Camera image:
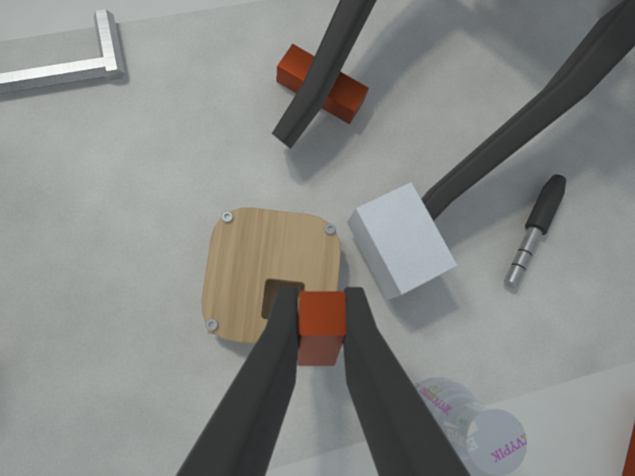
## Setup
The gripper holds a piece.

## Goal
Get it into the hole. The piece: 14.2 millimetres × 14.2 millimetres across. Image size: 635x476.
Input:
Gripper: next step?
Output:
Swing the piece's upper end 2° right and 16° down in the image, pivoting on its tip. Twist it 5° clockwise, as seen from its upper end. Shift the piece 13 mm left and 18 mm up in the image. Then push it straight in.
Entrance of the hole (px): (283, 300)
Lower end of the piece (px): (316, 347)
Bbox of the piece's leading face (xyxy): [297, 329, 335, 366]
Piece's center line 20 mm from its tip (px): (319, 332)
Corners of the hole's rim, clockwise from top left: (265, 277), (305, 282), (301, 323), (260, 318)
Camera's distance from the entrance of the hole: 19.3 cm
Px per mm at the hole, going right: 2.5
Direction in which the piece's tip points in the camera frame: [-0.05, 0.46, 0.88]
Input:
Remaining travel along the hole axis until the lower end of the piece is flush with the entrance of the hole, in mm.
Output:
Can't tell exactly from nearly end-on: probably 0 to 19 mm. A side view would settle it.
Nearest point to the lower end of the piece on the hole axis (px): (283, 299)
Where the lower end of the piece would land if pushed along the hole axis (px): (315, 347)
